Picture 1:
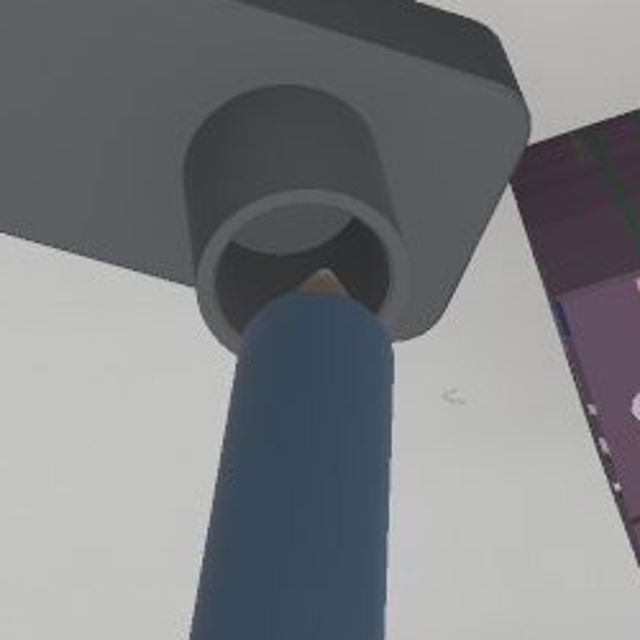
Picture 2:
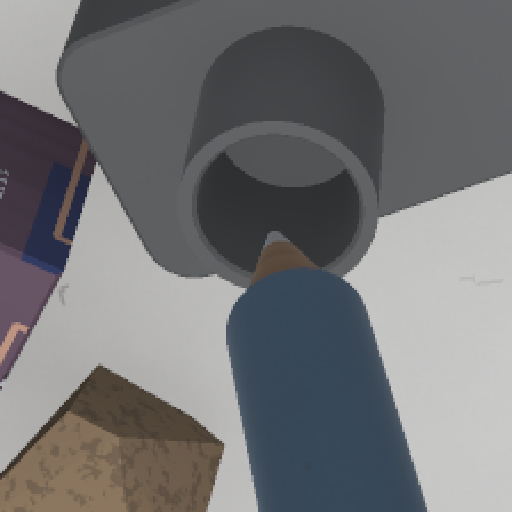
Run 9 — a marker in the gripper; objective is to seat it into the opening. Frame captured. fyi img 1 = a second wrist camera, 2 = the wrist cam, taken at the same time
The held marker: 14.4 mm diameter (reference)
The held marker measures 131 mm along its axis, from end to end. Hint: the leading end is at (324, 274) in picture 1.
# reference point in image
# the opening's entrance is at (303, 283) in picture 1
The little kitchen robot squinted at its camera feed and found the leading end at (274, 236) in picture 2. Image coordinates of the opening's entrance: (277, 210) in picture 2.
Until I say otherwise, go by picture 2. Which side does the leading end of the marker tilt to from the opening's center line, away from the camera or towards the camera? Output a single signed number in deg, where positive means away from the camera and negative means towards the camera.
3
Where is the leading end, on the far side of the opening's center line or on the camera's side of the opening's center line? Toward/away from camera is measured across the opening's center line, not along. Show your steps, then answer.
Picture 2: leading end at (274, 236), opening at (277, 210)
Picture 1: leading end at (324, 274), opening at (303, 283)
Let g be the gap along the axis, d the offset away from picture 2's camera, and s the offset to the right in picture 2
s ≈ 0.0 mm
In picture 2 it looks 2.8 mm out along the axis: 0.51 g + 0.86 d = 2.8
In picture 1 it looks -0.4 mm out along the axis: 0.53 g - 0.39 d - 0.75 s = -0.4
Solving: g = 1.1 mm, d = 2.6 mm
Answer: Far side
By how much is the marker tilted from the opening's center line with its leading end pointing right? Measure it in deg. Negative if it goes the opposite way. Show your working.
Leading end at (274, 236)
30 mm back along its center line: (312, 389)
If it were straight, that would be at (251, 397)
The difference has a component of 59.0 px right
At about 10.46 px/mm, that's 59.0 / 10.46 = 5.6 mm
Its rear end leans asin(5.6 / 30) = 11° that way, so its leading end points left
Answer: -11
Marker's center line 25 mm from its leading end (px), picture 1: (312, 389)
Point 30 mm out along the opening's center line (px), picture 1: (337, 458)
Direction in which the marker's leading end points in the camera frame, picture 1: [0.13, -0.38, 0.92]
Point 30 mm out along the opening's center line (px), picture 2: (255, 368)
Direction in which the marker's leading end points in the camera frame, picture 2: [-0.18, -0.51, 0.84]
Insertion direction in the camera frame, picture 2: [0.01, -0.54, 0.84]
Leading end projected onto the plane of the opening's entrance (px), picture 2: (275, 230)
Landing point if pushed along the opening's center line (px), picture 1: (323, 268)
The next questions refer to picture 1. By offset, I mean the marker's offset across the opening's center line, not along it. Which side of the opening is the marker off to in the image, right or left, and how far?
Right, 2.3 mm
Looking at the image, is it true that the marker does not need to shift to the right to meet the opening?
Yes
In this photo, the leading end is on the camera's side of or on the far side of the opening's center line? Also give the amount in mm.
1.2 mm to the camera's side
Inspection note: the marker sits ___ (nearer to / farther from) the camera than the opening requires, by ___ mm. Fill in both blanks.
Nearer to, 1.2 mm
